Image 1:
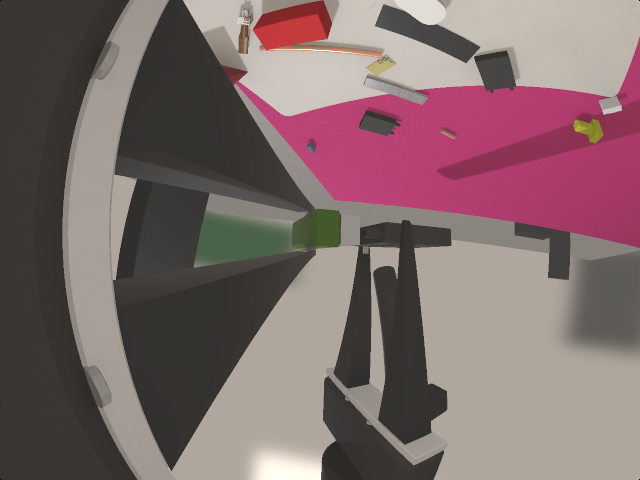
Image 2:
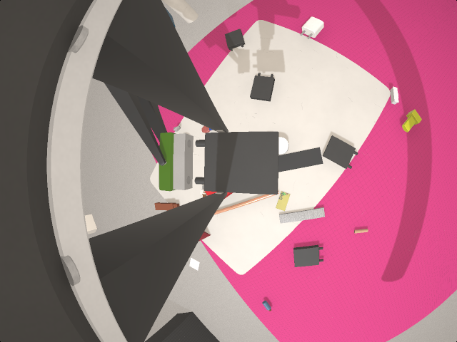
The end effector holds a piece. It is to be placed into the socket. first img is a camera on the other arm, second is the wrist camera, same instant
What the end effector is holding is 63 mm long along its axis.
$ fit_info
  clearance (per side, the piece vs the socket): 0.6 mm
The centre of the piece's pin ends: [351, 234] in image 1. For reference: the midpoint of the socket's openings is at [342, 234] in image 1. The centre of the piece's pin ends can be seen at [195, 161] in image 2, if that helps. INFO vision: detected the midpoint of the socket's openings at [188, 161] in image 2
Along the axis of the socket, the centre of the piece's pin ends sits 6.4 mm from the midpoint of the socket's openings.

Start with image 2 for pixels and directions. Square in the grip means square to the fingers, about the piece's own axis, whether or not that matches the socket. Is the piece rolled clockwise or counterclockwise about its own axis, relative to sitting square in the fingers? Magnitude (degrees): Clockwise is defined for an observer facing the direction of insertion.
0.0°
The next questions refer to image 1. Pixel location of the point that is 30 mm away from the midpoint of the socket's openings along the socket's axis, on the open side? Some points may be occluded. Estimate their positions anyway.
[384, 236]
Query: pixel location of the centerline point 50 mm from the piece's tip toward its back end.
[415, 238]
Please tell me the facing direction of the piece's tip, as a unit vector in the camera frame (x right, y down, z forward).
[-0.95, -0.04, -0.32]
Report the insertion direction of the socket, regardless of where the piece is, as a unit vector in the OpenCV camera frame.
[-0.95, -0.04, -0.32]
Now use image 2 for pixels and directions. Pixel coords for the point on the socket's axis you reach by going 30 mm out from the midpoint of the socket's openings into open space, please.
[224, 162]
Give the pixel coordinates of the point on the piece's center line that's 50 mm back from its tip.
[259, 162]
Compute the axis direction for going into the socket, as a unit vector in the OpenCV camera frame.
[-0.97, -0.03, 0.25]
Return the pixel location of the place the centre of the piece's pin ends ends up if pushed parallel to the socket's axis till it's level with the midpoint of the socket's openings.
[188, 161]
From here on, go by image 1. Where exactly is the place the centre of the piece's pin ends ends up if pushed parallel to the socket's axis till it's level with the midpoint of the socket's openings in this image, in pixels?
[342, 234]
